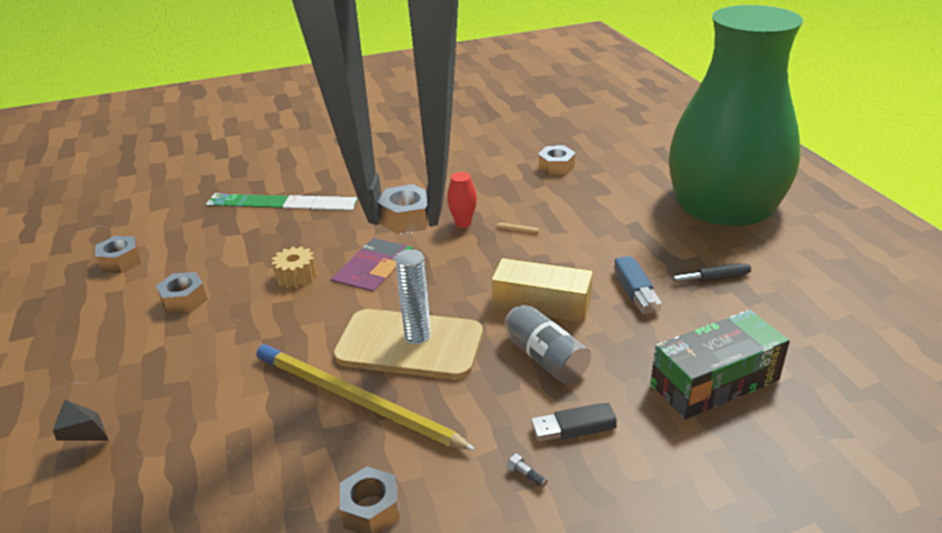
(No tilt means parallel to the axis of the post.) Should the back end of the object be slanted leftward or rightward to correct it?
It should be slanted leftward.

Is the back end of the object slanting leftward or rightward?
It slants rightward.

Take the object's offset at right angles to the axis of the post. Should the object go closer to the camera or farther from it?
Closer

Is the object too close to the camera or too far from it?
Too far
